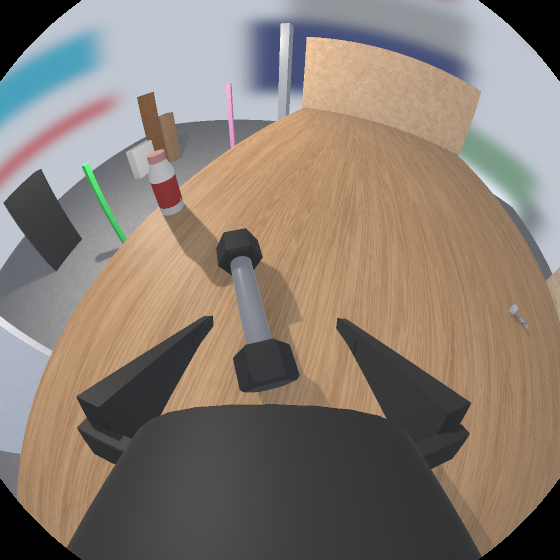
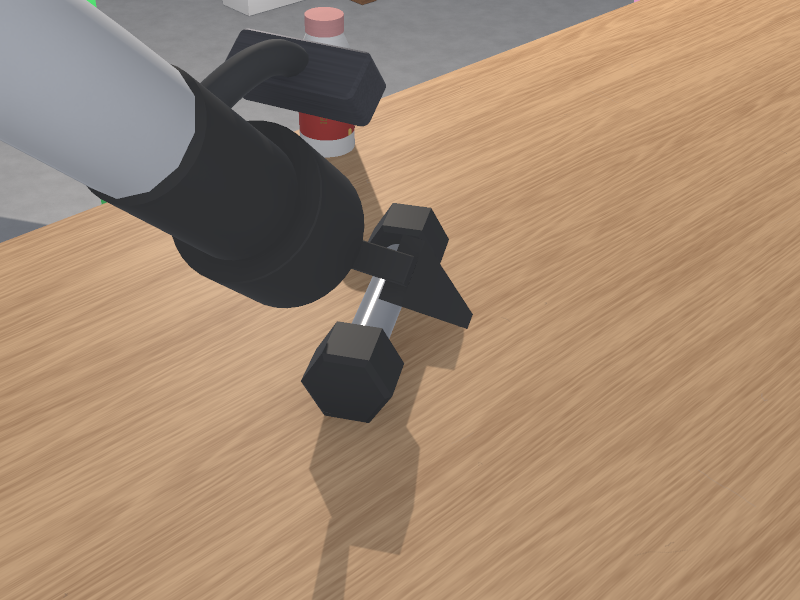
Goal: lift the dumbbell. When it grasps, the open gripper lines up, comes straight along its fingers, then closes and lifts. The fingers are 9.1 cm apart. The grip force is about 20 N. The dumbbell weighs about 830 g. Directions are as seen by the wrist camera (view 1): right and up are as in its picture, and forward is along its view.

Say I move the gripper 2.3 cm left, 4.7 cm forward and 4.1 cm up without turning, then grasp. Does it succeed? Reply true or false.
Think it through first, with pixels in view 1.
Open fingertips: (205, 268) and (300, 270)
Their height above the table: 4.9 cm
Way in: clear.
Between the pads: nothing. They close 1.7 cm to the side of it.
Answer: false
